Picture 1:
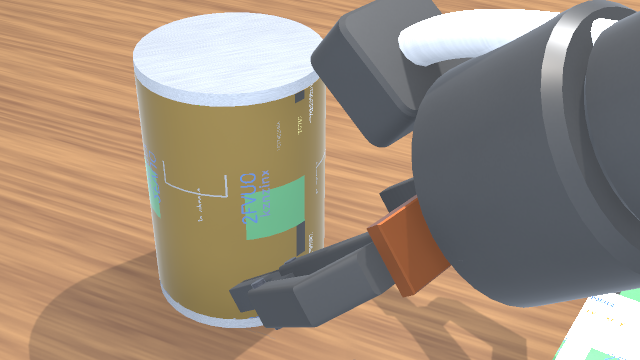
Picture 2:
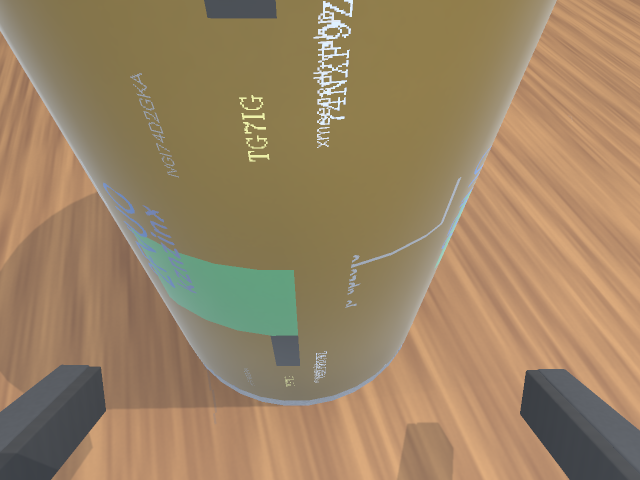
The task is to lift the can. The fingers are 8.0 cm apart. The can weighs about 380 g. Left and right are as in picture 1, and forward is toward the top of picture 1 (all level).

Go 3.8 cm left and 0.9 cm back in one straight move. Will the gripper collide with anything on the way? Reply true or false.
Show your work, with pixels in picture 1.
Path of the gripper's tip: [321, 244] to [225, 258]
Height above the table: 3.5 cm to 3.5 cm
After 2.5 cm, a finger hits the can at [324, 201].
Answer: true
